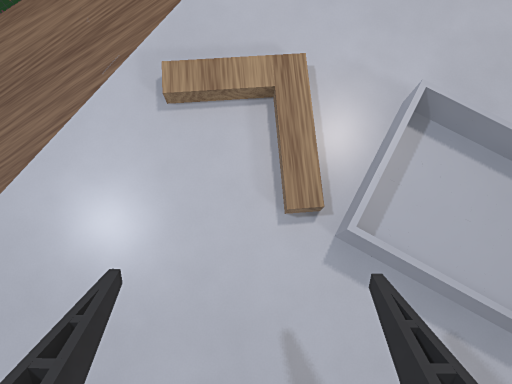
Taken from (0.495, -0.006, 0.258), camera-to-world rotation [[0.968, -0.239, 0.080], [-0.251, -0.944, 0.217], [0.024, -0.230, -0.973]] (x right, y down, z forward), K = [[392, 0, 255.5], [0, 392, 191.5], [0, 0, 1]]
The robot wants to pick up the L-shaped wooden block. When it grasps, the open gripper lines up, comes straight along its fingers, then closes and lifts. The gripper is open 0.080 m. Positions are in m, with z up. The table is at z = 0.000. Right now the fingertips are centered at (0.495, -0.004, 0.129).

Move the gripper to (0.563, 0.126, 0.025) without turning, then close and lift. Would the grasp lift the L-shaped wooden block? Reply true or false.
false

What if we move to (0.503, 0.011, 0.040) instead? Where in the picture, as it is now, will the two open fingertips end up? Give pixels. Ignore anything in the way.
(180, 249) and (325, 252)

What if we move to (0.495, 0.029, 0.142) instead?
(89, 169) and (349, 175)
